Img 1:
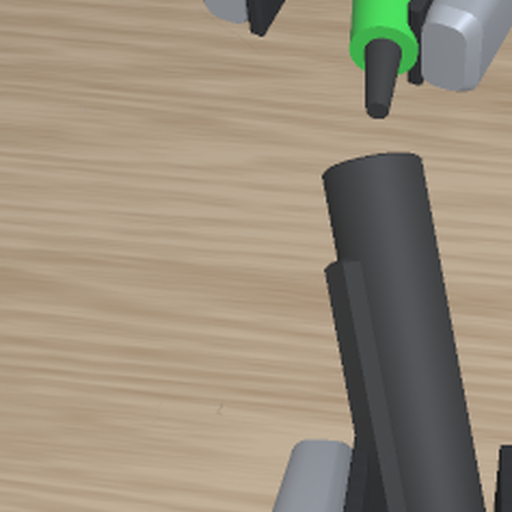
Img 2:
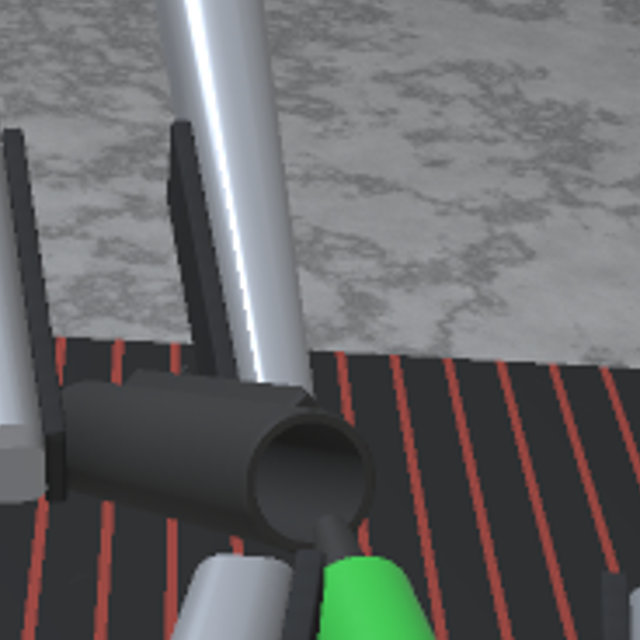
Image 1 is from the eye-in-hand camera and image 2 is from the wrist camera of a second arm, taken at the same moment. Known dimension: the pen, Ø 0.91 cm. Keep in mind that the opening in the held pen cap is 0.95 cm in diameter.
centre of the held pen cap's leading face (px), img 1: x=371, y=165
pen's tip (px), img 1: x=377, y=111
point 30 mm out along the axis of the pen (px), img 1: x=355, y=330
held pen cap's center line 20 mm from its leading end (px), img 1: x=403, y=338
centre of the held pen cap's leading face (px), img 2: x=311, y=482
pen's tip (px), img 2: x=329, y=529
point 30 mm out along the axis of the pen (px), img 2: x=258, y=332
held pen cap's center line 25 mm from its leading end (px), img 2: x=194, y=458
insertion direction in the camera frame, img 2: [0.30, 0.59, -0.75]
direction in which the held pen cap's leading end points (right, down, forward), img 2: [0.52, 0.12, -0.84]
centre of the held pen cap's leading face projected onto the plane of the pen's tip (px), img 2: x=330, y=536
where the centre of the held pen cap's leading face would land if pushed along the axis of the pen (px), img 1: x=376, y=115
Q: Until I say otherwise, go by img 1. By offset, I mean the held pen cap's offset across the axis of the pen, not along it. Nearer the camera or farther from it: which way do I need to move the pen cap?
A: Nearer the camera.
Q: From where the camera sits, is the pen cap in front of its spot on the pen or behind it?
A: behind
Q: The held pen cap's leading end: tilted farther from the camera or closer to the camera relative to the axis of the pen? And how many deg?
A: 26° closer
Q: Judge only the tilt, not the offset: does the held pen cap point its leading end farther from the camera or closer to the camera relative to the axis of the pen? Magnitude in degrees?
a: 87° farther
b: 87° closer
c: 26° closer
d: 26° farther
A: c
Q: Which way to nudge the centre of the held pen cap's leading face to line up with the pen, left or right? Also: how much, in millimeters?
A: 0.0 mm
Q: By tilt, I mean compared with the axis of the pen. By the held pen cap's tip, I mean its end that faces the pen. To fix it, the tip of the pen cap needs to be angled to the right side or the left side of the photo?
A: It needs to be angled to the right side.
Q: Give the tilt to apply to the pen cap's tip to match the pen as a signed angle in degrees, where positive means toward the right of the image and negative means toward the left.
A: +16°
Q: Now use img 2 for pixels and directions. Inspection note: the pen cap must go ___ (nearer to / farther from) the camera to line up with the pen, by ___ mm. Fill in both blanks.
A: Nearer to, 0.7 mm
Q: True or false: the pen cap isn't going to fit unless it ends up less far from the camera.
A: True
